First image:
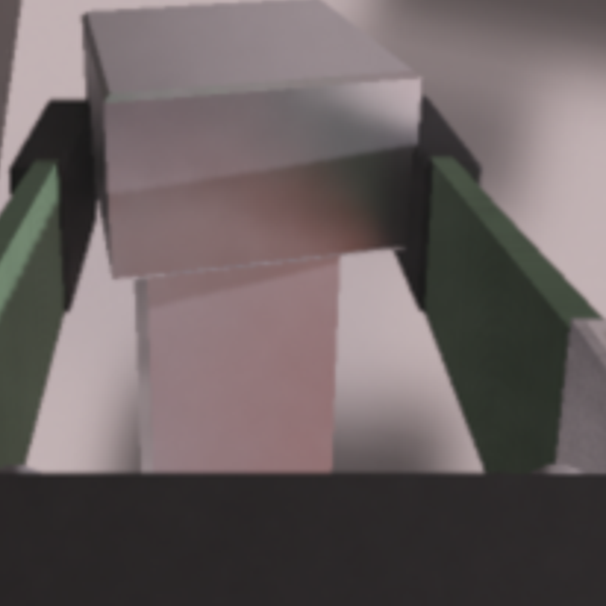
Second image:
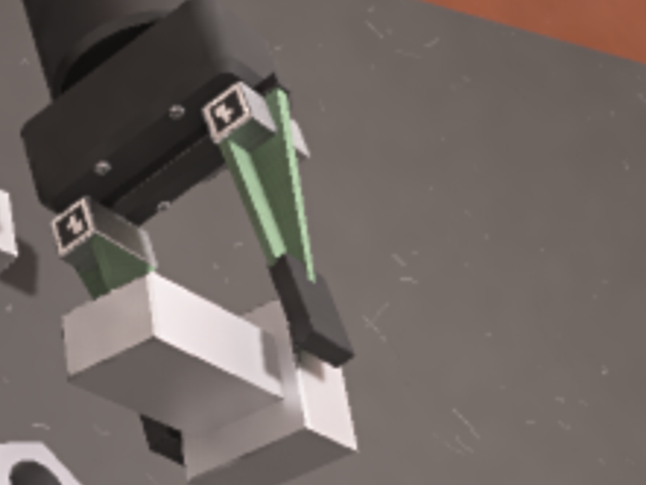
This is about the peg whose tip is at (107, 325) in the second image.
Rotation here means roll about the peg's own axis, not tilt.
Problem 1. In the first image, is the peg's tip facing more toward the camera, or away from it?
Away

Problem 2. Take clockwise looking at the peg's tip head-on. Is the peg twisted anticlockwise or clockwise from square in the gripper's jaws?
Clockwise

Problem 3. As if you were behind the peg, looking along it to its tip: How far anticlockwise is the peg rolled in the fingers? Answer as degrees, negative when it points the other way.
12

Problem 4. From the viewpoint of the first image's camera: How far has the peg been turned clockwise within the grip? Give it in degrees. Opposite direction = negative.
-12

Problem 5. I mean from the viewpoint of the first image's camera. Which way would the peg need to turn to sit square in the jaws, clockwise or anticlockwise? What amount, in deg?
Clockwise, 12°
